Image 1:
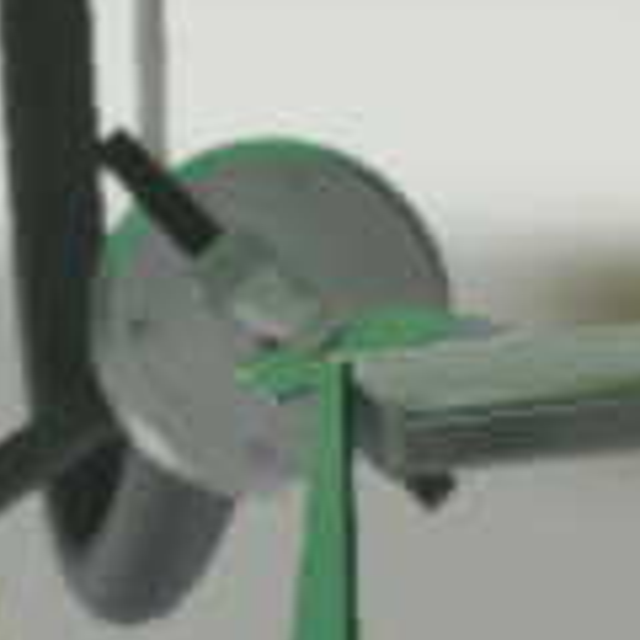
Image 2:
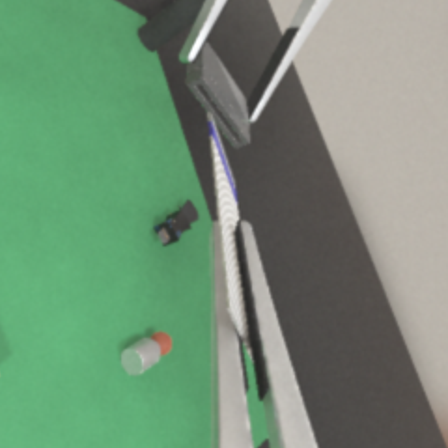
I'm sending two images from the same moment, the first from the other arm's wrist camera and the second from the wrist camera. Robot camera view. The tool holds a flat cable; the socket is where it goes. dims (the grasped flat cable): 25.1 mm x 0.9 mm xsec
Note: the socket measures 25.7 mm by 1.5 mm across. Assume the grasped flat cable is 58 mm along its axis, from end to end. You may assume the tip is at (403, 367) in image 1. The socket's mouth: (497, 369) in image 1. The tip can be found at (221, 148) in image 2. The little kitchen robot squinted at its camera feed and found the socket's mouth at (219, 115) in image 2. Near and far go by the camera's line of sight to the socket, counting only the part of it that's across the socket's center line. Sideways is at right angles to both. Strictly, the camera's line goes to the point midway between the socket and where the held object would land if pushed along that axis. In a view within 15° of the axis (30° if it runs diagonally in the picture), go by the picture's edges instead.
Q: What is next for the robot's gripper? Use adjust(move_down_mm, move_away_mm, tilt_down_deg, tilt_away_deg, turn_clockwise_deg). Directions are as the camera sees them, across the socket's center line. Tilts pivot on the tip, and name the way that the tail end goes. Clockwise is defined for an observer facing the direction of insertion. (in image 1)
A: adjust(-4.5, 1.8, -4, -2, -15)

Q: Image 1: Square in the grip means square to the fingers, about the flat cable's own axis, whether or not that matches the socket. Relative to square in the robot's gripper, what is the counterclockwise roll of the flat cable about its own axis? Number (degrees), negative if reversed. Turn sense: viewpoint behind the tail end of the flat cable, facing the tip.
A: 23
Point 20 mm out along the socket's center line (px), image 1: (442, 340)
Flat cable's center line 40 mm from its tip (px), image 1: (335, 344)
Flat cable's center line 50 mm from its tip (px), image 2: (240, 306)
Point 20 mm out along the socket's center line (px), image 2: (220, 159)
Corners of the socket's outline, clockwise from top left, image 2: (195, 86), (199, 84), (241, 141), (237, 143)
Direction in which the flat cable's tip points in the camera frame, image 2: [0.03, -0.71, 0.70]
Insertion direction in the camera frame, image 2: [0.08, -0.75, 0.66]
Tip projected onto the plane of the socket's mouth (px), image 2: (220, 102)
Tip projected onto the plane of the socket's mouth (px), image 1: (453, 402)
